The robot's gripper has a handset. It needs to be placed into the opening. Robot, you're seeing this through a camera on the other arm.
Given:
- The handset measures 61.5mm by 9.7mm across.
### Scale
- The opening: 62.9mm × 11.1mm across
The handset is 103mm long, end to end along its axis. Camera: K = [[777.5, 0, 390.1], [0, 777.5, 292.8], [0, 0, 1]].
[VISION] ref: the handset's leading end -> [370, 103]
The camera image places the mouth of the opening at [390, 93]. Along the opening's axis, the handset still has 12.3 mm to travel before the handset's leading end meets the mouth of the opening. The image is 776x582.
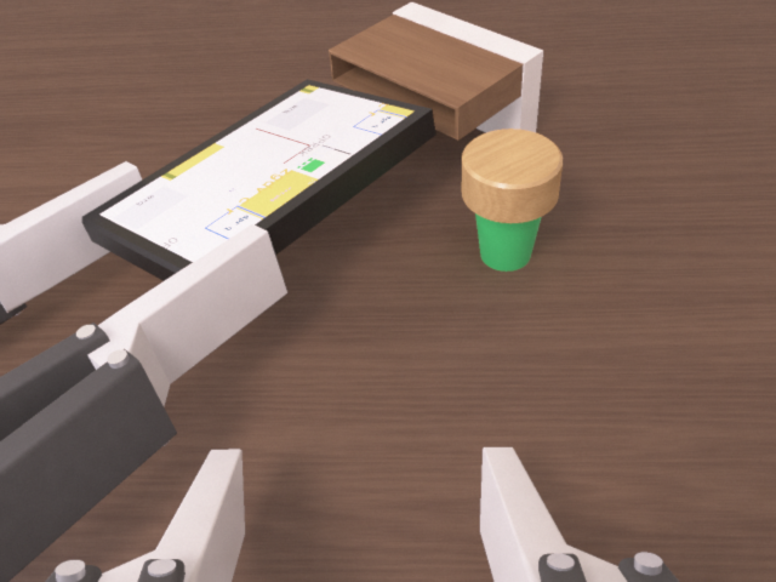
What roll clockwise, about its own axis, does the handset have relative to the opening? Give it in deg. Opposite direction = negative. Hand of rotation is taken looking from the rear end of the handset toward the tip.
-9
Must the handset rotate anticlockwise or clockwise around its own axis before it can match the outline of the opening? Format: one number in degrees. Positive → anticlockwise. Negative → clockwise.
-9
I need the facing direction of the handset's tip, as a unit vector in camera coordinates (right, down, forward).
[0.65, -0.57, 0.50]
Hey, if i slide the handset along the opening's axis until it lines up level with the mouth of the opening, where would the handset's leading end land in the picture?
[393, 89]
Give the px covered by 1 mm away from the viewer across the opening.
1.6
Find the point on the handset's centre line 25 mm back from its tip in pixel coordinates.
[322, 136]
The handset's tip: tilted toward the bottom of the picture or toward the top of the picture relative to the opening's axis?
up
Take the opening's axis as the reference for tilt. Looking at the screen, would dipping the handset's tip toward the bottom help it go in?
Yes
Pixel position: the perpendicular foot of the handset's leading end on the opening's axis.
[367, 107]
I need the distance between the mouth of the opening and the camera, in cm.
29.9 cm
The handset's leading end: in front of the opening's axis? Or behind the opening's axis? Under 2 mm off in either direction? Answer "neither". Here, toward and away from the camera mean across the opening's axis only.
in front
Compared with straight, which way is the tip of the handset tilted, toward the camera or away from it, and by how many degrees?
Away from the camera, 2°
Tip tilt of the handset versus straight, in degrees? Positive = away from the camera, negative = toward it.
+2°
